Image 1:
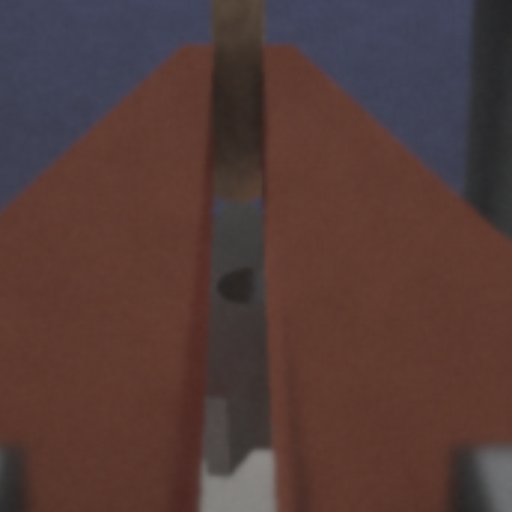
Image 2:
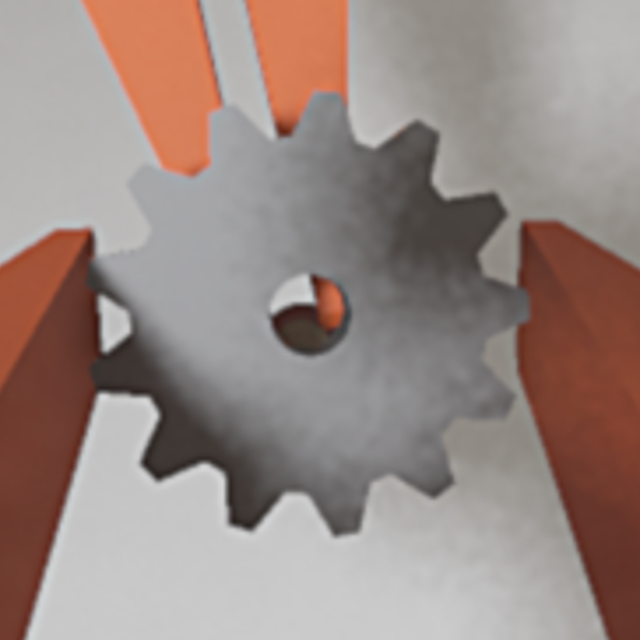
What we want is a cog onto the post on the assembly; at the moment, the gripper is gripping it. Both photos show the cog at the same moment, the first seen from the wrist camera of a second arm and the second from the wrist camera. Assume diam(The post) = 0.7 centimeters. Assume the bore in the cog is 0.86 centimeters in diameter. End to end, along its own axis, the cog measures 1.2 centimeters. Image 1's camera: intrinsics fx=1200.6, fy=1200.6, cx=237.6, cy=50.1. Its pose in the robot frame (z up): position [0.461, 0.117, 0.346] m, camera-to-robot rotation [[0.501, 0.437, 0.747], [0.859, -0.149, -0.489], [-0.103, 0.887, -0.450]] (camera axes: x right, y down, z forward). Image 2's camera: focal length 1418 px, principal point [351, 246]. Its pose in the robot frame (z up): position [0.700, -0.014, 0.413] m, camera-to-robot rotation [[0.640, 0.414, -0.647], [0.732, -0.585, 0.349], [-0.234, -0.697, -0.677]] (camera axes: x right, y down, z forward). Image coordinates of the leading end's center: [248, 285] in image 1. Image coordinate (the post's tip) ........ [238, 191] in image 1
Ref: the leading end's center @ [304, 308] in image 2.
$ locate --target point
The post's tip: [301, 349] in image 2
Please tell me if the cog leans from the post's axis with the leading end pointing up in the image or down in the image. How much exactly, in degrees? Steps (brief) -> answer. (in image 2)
Leading end at [304, 308]
10 mm back along its center line: [309, 314]
If it were straight, that would be at [304, 306]
The difference has a component of 7.5 px down in the image
At about 9.47 px/mm, that's 7.5 / 9.47 = 0.8 mm
Its back end leans asin(0.8 / 10) = 5° that way, so its leading end points up in the image
Answer: 5° up
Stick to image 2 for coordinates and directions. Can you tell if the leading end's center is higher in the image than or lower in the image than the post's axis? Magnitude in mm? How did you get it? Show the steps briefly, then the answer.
Leading end at [304, 308], post at [301, 349]
Gap along the axis ≈ 11.9 mm
Pushed straight on, it lands at [304, 310]
Its miss has a component of 38.2 px up in the image
Scale that way ≈ 8.28 px/mm
Offset = 38.2 / 8.28 = 4.6 mm
Answer: 4.6 mm higher
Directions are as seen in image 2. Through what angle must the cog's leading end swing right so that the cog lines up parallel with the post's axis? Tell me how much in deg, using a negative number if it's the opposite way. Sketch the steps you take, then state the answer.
Leading end at [304, 308]
10 mm back along its center line: [309, 314]
If it were straight, that would be at [304, 306]
The difference has a component of 5.2 px right
At about 9.47 px/mm, that's 5.2 / 9.47 = 0.5 mm
Its back end leans asin(0.5 / 10) = 3° that way, so its leading end points left
Answer: 3
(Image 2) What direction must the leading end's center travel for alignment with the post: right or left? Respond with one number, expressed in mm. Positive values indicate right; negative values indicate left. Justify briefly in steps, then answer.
Leading end at [304, 308], post at [301, 349]
Gap along the axis ≈ 11.9 mm
Pushed straight on, it lands at [304, 310]
Its miss has a component of 3.0 px right
Scale that way ≈ 8.27 px/mm
Offset = 3.0 / 8.27 = 0.4 mm
Answer: -0.4
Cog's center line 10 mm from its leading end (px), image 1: [250, 346]
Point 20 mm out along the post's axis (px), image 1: [238, 322]
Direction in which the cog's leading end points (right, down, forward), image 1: [-0.04, -0.92, -0.38]
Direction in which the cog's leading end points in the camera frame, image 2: [-0.09, -0.02, 1.00]
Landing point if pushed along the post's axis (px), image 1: [248, 205]
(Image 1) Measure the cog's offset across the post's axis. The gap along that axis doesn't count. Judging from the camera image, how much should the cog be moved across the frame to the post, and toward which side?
1.4 mm toward the left
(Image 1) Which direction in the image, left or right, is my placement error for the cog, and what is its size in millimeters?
Right, 1.4 mm
